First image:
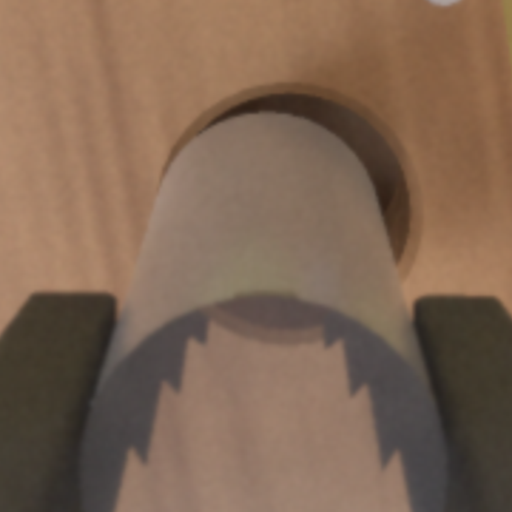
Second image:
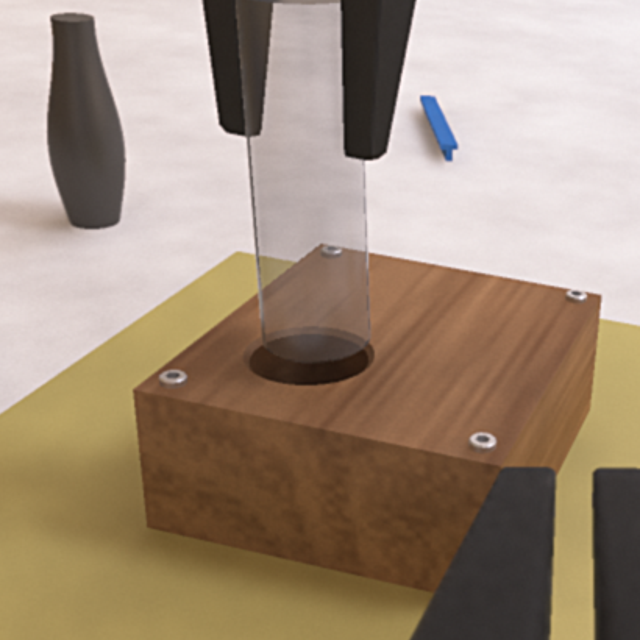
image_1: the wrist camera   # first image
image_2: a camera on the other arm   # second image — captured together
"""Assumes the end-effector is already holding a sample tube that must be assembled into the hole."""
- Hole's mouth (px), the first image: [289, 215]
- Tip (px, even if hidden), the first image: [266, 221]
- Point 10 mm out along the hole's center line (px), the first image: [286, 237]
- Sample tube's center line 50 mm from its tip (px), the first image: [265, 368]
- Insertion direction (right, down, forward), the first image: [0.01, -0.16, 0.99]
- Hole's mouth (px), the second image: [309, 354]
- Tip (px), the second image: [317, 341]
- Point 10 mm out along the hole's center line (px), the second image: [308, 312]
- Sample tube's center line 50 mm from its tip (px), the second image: [304, 110]
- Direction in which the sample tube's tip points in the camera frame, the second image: [-0.06, 0.89, 0.44]
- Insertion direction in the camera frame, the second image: [-0.10, 0.88, 0.46]
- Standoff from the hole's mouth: 0.38 cm
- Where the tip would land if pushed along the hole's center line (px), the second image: [317, 357]
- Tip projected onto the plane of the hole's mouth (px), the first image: [268, 213]

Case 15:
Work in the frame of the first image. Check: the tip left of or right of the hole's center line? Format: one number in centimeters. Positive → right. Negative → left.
-0.21

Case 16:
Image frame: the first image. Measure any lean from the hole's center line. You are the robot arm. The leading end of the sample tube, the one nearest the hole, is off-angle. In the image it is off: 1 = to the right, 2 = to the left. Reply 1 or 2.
2

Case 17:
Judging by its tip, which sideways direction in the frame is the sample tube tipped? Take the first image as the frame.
Left

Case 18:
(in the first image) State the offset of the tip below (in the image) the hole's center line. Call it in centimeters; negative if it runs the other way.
-0.02
